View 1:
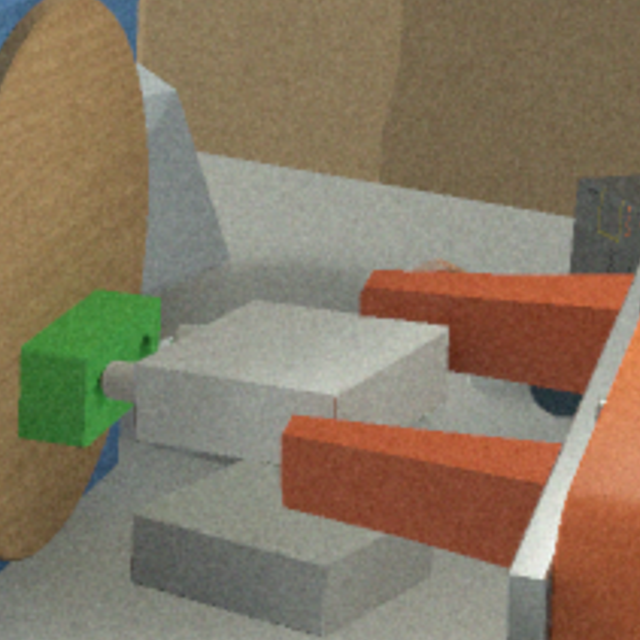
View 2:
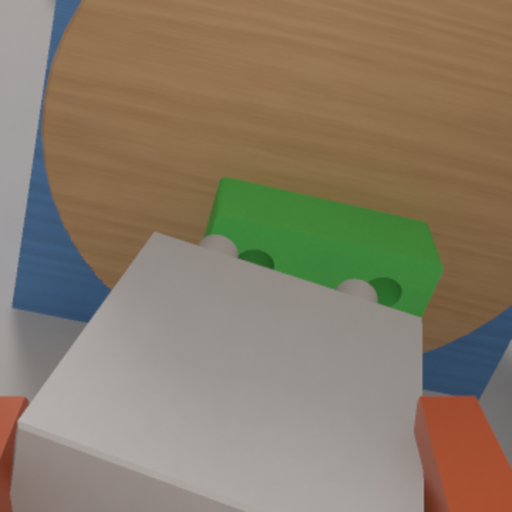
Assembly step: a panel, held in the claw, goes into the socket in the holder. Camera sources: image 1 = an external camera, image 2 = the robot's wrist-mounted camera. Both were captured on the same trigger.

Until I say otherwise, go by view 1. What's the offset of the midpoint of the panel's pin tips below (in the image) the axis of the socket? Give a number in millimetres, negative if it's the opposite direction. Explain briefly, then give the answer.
Tip at (145,360), socket at (123,370)
Gap along the axis ≈ 6.5 mm
Pushed straight in, it lands at (111,355)
Its miss has a component of 13.4 px toward the top of the picture
Scale that way ≈ 5.54 px/mm
Offset = 13.4 / 5.54 = 2.4 mm
So: -2.4
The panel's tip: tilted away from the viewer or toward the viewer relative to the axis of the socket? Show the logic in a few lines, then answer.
If it were straight, the panel would be seen about 73° from end-on
It's seen about 59° from end-on
Its back end leans 73 - 59 = 14° toward the viewer, so its tip points away from the viewer
So: Away
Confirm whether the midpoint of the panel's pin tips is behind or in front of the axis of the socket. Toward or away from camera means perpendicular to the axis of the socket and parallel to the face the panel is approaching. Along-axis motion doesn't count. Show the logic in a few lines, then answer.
View 1: tip at (145,360), socket at (123,370)
View 2: tip at (286,273), socket at (318,279)
Let g be the gap along the axis, d the offset away from view 1's camera, and s the offset downward in view 1
s ≈ -2.4 mm
In view 1 it looks 3.6 mm out along the axis: 0.95 g + 0.3 d = 3.6
In view 2 it looks -5.0 mm across the axis (right is positive): 0.77 d - 0.64 s = -5.0
Solving: g = 6.5 mm, d = -8.5 mm
So: In front
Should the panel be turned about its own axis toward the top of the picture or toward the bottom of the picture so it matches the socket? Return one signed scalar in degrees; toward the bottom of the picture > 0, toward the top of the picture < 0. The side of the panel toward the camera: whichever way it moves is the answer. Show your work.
Across its tip, its midline runs from (145,342) to (146,378)
Matched to the socket, that would run from (145,342) to (145,378)
So it's rolled about 2° toward the bottom of the picture
So: -2
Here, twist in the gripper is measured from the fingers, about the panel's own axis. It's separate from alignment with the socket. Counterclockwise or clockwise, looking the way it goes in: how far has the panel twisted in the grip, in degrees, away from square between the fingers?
clockwise, 13 degrees
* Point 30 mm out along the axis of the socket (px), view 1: (283,393)
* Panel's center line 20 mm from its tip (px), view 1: (243,375)
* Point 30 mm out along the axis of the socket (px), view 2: (333,425)
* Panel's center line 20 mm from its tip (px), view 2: (261,352)
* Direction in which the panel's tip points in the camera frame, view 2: [0.20, -0.30, 0.93]
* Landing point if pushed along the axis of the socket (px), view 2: (285,248)
